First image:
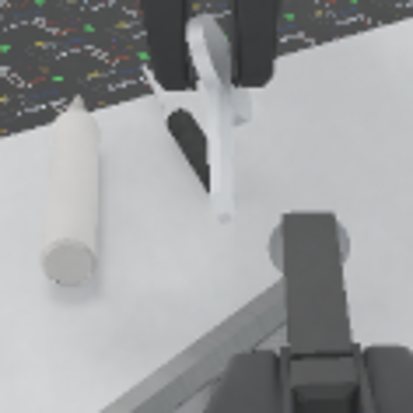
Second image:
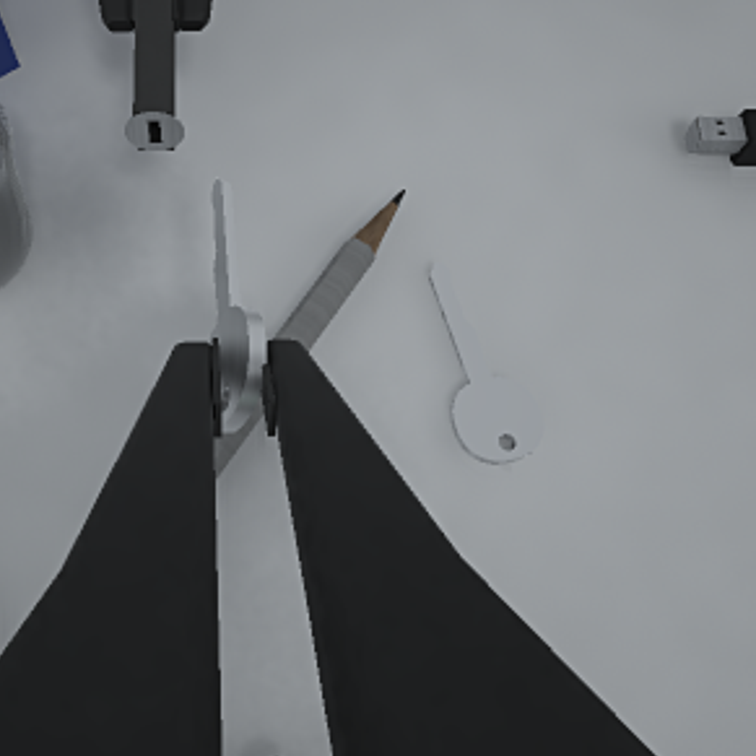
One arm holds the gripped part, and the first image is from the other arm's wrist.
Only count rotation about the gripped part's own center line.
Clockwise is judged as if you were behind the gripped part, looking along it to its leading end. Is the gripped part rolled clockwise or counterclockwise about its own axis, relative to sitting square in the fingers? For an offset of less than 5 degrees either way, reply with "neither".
clockwise

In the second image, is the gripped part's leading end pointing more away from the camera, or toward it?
away
